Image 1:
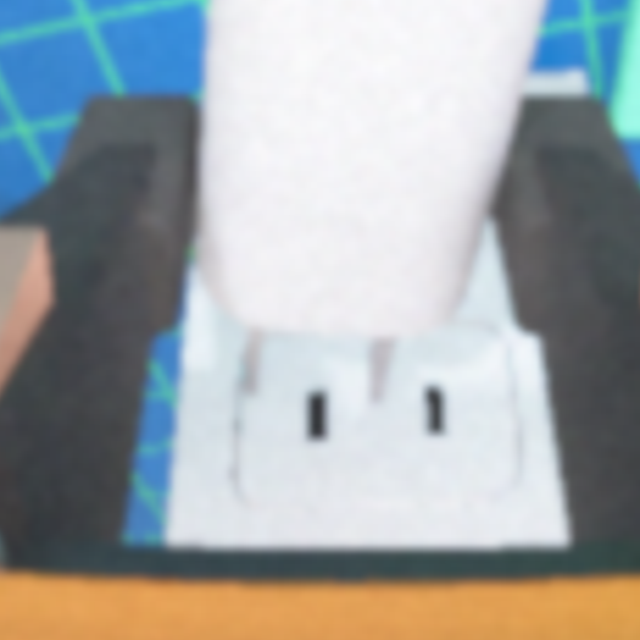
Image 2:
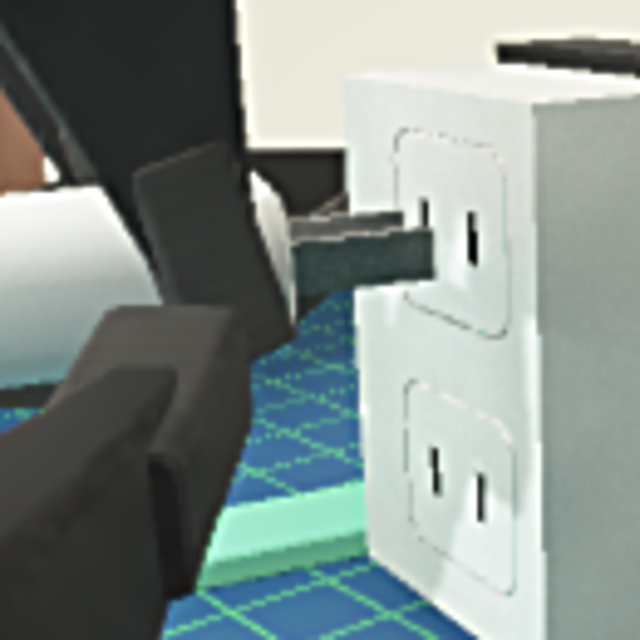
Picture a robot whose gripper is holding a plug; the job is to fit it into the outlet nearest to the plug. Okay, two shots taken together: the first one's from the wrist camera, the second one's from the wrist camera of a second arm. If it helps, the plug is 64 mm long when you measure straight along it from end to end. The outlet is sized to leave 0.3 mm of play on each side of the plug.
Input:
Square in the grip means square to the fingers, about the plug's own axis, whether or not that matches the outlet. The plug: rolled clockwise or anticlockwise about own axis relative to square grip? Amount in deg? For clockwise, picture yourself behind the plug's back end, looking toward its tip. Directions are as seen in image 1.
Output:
0 degrees
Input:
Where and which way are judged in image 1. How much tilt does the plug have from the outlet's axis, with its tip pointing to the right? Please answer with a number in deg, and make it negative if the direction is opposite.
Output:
-11
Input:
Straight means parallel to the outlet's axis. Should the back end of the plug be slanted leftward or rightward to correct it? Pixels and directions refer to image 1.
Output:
It should be slanted leftward.
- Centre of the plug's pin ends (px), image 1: x=312, y=379
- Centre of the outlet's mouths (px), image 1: x=375, y=412
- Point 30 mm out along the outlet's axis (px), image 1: x=354, y=220
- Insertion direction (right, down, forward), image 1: [0.08, 0.75, 0.66]
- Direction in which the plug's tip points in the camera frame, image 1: [-0.12, 0.76, 0.64]
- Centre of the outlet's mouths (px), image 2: x=448, y=231
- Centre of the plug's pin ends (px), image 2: x=420, y=242
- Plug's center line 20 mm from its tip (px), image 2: x=258, y=260
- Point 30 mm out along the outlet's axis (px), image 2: x=226, y=261
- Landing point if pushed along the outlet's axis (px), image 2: x=471, y=235
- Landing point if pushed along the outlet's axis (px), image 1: x=319, y=418
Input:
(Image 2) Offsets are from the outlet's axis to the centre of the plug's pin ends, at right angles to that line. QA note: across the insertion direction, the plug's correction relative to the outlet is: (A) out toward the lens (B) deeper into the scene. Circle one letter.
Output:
B
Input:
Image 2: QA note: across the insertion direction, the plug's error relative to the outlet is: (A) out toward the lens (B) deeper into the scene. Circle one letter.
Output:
A
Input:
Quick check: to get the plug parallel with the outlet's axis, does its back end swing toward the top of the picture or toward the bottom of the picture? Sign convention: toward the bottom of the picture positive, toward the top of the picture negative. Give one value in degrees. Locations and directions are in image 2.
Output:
1
